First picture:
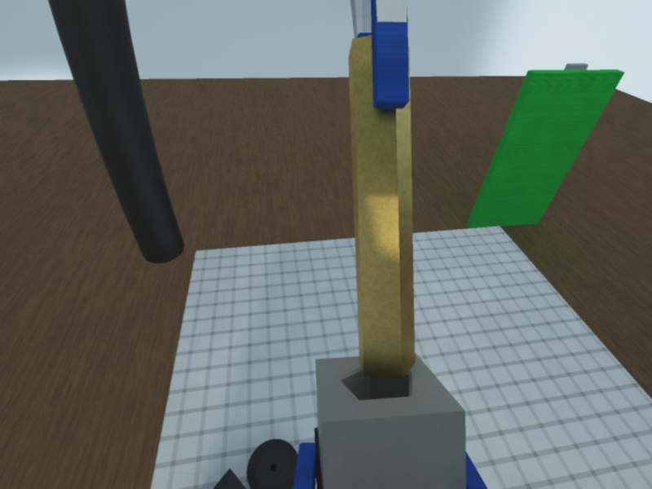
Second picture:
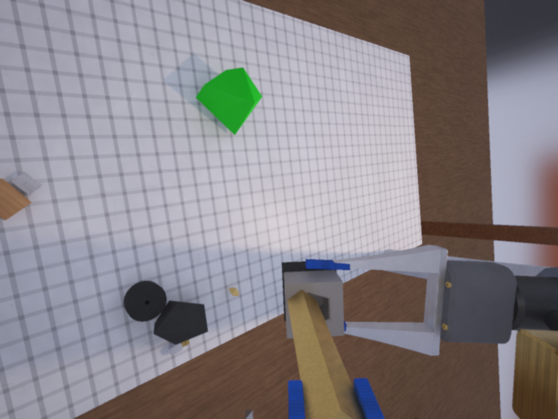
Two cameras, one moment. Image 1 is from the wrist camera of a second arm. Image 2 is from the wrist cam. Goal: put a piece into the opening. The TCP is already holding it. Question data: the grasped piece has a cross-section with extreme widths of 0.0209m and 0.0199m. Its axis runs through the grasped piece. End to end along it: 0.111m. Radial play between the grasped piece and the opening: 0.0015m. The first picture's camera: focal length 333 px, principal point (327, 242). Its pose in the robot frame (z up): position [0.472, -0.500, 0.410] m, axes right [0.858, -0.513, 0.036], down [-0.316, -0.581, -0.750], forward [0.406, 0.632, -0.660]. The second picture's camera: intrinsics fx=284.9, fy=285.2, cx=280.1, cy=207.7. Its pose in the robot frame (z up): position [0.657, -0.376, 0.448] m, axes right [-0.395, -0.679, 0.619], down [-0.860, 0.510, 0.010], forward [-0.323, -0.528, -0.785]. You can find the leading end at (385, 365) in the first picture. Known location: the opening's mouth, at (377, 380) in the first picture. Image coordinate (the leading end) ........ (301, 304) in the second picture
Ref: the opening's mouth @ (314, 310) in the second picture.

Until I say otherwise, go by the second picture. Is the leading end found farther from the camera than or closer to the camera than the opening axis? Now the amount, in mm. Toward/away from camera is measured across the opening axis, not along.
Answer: 7.0 mm closer

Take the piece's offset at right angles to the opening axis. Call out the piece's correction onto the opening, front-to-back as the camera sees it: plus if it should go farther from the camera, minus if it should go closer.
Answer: +7.0 mm

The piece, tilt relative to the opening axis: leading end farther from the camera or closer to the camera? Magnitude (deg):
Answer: 1° closer

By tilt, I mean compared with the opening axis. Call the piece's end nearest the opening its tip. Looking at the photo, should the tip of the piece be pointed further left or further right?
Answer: It should be pointed further right.

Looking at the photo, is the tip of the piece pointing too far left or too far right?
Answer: It's pointing too far left.

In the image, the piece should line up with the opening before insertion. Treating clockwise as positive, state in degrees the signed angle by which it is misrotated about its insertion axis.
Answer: +20°
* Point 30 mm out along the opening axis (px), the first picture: (375, 293)
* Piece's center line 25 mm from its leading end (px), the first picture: (383, 298)
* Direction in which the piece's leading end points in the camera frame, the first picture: [0.04, 0.99, 0.10]
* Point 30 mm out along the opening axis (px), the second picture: (321, 330)
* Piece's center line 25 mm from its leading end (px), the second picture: (306, 320)
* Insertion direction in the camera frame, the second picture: [-0.01, -0.07, 1.00]
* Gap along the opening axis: 0.8 mm
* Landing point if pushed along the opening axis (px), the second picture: (301, 303)
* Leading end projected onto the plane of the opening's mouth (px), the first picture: (385, 367)

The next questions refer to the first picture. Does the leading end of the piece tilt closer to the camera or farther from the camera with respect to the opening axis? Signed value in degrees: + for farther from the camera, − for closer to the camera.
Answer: 2

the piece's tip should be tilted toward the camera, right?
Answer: yes
